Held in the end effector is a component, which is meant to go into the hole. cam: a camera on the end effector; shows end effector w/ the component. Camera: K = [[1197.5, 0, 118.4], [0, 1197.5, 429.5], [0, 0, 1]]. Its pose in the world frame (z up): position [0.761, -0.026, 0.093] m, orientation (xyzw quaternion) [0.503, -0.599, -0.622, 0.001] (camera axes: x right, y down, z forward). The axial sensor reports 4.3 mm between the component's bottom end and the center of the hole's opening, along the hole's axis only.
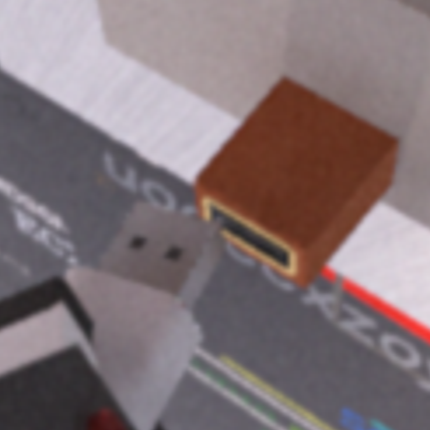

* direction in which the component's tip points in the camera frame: [0.47, -0.84, 0.25]
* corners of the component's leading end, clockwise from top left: [136, 199], [219, 221], [229, 243], [147, 220]
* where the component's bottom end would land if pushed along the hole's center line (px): [204, 196]
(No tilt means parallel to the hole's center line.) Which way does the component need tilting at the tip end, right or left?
Right
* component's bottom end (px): [182, 221]
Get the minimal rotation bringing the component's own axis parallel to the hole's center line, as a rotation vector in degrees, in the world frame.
[-8, 7, 0]
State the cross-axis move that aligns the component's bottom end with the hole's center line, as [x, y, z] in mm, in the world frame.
[-6.0, -4.5, 0.0]
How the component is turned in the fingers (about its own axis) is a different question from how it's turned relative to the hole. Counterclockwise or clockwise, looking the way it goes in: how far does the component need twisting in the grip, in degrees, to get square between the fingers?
counterclockwise, 18 degrees
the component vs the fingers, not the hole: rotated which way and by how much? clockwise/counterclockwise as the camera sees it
clockwise, 18°
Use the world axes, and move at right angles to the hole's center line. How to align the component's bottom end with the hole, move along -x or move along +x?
-x
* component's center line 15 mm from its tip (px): [125, 321]
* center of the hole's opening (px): [249, 236]
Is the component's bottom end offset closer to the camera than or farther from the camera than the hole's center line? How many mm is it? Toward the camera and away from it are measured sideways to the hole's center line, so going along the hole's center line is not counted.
0.1 mm closer
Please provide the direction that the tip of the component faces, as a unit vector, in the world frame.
[0.12, 0.14, -0.98]
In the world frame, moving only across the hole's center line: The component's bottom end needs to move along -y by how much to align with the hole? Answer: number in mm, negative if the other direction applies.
4.5
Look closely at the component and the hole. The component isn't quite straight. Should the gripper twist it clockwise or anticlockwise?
clockwise
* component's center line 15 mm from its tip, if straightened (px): [106, 309]
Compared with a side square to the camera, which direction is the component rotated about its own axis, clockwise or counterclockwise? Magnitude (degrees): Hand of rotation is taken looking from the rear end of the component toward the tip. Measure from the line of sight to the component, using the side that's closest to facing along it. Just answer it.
32° counterclockwise
